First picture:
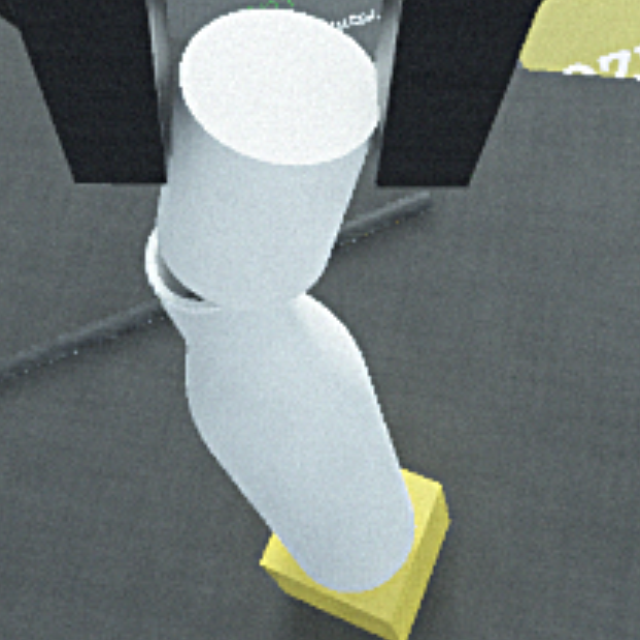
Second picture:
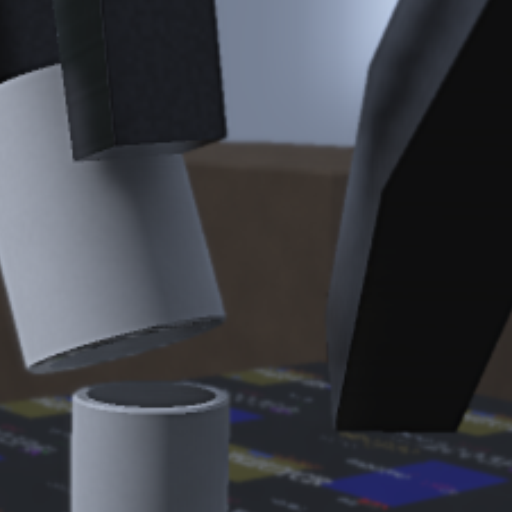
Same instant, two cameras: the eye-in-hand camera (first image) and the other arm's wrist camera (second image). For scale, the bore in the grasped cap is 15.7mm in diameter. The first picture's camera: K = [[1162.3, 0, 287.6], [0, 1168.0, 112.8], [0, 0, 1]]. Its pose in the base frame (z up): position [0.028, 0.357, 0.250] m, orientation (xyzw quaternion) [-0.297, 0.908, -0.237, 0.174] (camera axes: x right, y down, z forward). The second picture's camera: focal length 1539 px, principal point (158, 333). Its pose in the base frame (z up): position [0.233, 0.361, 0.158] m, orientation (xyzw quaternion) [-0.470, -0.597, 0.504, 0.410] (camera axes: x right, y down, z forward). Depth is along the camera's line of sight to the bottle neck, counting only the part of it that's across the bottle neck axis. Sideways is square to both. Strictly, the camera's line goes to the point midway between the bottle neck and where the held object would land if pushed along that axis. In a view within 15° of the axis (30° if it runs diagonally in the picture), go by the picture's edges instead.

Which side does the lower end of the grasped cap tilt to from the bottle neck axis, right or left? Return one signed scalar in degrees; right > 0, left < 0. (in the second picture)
15
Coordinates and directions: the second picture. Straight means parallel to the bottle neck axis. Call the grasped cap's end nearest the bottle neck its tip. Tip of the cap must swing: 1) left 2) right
1
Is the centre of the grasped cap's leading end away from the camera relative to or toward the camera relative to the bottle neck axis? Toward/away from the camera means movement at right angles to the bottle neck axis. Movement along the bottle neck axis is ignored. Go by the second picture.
Away
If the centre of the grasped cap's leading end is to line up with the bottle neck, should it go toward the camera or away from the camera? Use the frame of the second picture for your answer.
Toward
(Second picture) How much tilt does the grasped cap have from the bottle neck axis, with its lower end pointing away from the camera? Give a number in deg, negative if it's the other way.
-15
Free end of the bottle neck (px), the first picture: (205, 252)
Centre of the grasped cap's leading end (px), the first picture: (243, 233)
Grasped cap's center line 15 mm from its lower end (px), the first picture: (264, 153)
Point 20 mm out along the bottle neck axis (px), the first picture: (160, 168)
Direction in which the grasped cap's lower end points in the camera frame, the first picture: [-0.18, 0.64, 0.75]
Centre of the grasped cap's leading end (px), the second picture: (127, 347)
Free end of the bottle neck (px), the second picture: (151, 394)
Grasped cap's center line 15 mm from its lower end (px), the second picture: (89, 202)
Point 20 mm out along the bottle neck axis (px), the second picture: (154, 185)
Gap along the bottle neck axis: 0.37 cm
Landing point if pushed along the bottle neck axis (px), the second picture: (127, 384)
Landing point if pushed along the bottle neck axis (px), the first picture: (250, 248)
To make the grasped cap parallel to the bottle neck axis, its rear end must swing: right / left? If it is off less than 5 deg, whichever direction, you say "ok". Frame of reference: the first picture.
Left
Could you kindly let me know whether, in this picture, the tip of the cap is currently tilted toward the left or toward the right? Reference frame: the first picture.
The tip is tilted toward the left.
